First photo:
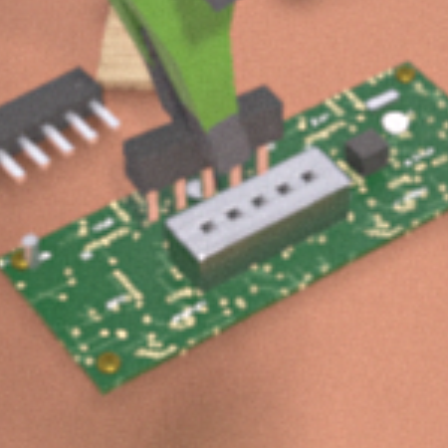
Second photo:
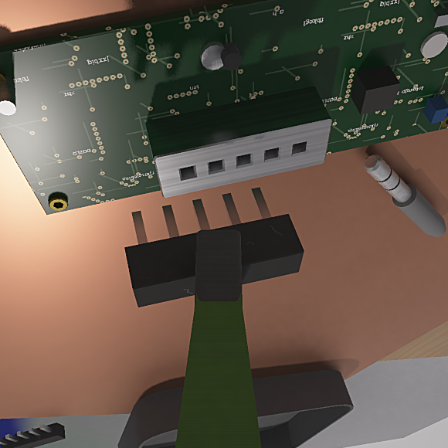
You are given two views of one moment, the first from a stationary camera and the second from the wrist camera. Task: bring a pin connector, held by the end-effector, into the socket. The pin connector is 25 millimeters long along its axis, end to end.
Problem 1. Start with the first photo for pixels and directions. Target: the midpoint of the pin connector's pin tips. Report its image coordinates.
(206, 194)

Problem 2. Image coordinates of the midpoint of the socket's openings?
(259, 200)

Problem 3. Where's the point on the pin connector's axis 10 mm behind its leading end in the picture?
(205, 165)

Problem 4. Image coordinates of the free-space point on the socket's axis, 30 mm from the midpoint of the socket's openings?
(257, 115)

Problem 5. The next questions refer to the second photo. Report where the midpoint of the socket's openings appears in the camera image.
(244, 161)

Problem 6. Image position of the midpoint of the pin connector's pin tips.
(196, 202)

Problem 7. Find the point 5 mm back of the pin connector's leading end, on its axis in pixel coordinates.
(201, 216)

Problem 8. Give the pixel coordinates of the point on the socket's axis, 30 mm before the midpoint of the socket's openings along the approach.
(275, 248)

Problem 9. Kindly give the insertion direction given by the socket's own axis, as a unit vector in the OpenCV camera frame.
[-0.23, -0.85, 0.48]

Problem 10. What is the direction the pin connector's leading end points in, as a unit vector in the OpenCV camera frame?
[-0.25, -0.84, 0.49]

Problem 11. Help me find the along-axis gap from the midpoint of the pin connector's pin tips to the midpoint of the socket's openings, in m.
0.0110

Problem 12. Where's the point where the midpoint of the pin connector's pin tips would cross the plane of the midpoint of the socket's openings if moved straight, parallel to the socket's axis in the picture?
(188, 172)

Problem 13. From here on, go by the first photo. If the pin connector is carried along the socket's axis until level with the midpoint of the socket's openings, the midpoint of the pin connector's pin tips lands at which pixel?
(208, 224)

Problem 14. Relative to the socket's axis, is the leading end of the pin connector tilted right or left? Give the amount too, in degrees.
1 deg left

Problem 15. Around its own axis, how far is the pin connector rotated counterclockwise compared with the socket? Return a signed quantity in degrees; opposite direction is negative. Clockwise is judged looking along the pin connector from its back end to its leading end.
-3

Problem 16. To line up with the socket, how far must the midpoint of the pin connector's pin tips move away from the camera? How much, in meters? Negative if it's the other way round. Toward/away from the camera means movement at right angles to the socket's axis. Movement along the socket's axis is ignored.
0.0082

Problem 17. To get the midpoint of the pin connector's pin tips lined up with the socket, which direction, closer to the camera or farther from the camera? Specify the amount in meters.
0.0082 m farther

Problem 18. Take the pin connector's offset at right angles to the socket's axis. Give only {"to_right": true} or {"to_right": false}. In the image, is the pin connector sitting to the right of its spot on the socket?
{"to_right": false}

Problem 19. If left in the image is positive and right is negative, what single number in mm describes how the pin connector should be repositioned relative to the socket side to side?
-13.5 mm
